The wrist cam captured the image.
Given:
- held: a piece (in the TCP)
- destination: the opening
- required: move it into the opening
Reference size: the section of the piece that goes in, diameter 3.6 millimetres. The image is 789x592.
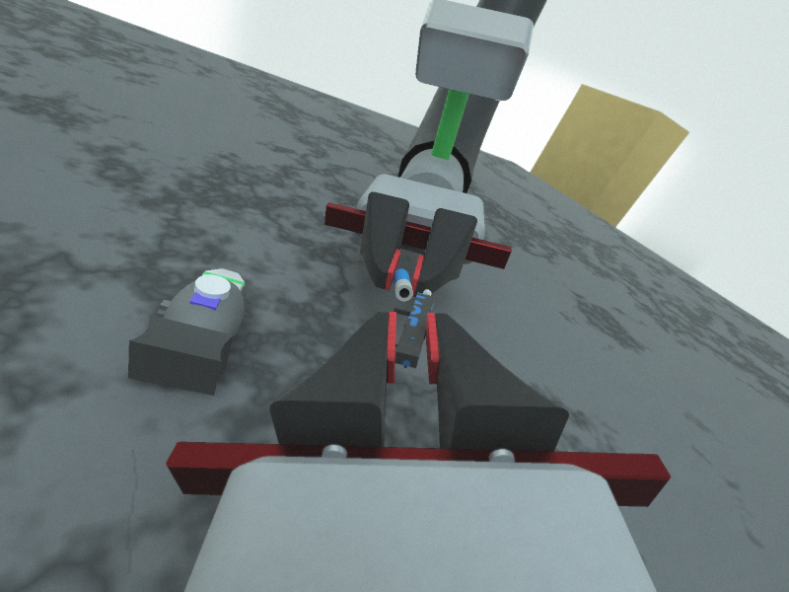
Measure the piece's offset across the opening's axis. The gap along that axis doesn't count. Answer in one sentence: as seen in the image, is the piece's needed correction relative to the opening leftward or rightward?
Its needed correction is leftward.

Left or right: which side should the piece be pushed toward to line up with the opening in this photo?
left

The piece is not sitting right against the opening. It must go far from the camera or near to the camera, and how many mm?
Near to the camera, by 2.8 mm.

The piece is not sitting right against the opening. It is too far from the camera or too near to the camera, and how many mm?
Too far from the camera, by 2.8 mm.

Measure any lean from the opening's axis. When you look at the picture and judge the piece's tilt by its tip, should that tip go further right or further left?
The tip should go further left.

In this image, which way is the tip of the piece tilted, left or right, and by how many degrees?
Right, 13 degrees

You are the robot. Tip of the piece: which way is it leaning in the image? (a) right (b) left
a
